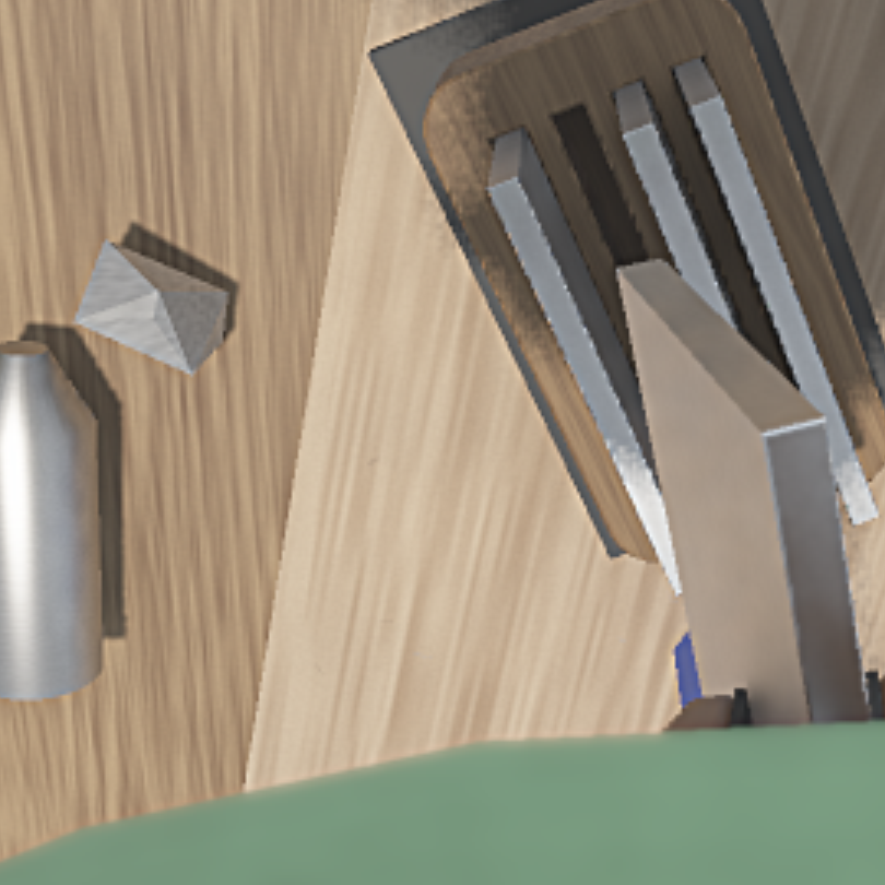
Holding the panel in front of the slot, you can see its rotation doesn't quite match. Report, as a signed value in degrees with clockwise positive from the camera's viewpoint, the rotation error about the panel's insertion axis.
+12 degrees
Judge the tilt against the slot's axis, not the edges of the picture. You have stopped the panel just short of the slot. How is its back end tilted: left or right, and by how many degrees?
Right, 9°
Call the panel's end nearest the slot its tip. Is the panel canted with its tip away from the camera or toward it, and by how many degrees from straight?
Tip away from the camera, 2°
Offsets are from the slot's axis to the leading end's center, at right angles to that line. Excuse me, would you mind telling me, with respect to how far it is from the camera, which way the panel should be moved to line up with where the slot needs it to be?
Farther from the camera
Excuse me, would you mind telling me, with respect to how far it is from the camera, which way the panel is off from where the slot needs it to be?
Too near the camera
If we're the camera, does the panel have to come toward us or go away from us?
away from us
